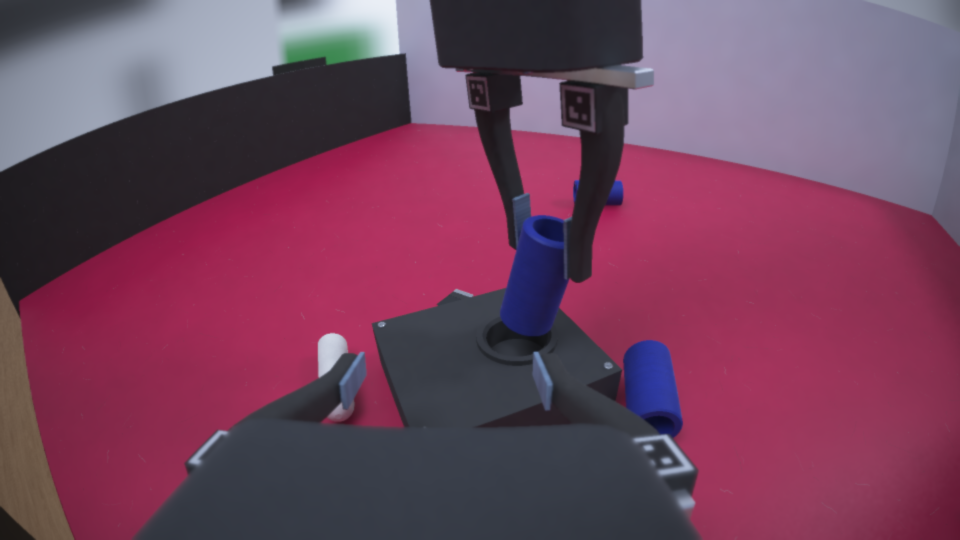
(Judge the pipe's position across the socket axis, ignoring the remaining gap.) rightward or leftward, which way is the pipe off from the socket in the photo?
rightward

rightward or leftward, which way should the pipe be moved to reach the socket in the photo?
leftward

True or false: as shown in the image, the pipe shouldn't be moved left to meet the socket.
False

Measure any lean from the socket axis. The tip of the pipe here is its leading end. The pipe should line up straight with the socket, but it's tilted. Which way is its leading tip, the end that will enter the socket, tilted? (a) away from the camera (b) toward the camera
a

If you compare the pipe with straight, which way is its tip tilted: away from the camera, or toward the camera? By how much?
Away from the camera, 5 degrees

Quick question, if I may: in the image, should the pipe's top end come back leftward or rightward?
It should come back 13° leftward.

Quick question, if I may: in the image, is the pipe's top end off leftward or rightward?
It is off 13° rightward.

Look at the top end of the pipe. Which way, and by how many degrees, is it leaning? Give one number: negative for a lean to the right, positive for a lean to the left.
-13°

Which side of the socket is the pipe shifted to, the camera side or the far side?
The camera side, 2 mm.
